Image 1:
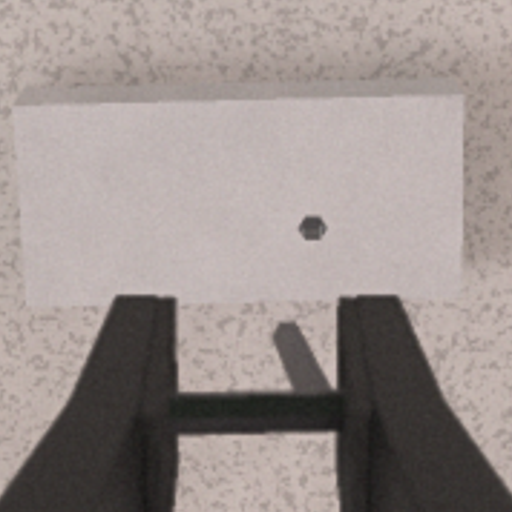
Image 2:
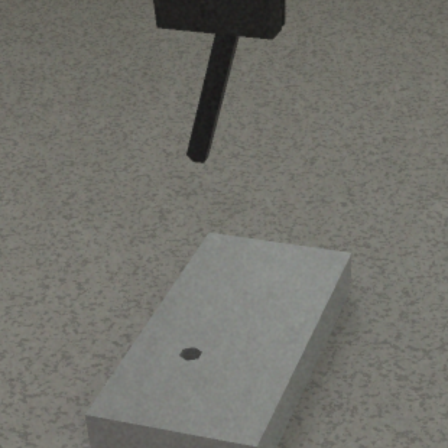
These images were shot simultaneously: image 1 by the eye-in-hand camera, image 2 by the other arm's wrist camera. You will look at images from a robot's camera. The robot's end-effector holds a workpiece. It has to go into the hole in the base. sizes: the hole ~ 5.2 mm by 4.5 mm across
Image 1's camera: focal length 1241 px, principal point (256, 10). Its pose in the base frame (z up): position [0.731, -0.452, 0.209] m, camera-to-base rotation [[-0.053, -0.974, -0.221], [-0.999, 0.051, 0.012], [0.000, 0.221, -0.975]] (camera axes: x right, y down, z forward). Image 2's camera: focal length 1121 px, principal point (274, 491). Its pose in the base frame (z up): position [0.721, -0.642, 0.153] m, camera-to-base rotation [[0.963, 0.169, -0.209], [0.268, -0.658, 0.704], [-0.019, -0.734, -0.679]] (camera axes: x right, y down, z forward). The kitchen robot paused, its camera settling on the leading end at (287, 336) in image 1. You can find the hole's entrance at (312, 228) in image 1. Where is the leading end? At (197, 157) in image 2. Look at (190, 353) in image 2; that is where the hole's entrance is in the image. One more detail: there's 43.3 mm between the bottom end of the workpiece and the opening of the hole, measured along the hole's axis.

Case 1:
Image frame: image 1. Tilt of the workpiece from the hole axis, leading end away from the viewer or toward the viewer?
away
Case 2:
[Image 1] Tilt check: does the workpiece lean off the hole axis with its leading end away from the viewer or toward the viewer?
away
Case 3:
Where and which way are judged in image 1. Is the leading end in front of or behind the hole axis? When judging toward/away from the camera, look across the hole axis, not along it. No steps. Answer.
in front
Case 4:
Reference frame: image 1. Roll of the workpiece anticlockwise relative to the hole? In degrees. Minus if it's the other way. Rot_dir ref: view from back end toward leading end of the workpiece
-1
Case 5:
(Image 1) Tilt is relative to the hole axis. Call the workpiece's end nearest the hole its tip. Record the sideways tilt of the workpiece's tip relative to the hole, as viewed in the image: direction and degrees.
Left, 5°
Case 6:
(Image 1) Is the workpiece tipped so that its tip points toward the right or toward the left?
Its tip points toward the left.
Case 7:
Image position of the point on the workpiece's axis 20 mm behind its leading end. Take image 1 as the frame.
(300, 364)
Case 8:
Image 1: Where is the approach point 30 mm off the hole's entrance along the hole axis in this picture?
(321, 308)
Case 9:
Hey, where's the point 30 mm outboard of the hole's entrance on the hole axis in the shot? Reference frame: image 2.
(180, 230)
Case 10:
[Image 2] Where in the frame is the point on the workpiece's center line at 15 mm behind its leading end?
(213, 89)
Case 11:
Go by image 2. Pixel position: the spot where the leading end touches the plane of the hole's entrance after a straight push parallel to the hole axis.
(209, 342)
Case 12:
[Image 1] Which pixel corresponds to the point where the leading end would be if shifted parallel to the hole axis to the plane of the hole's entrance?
(281, 215)
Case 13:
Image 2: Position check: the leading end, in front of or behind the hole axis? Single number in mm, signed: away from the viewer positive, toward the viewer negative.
3.9
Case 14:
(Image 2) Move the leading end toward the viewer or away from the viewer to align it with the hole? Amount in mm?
toward, 3.9 mm
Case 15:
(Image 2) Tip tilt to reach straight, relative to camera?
10° toward the camera.
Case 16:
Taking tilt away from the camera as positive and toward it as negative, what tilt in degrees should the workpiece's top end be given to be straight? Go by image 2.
+10°
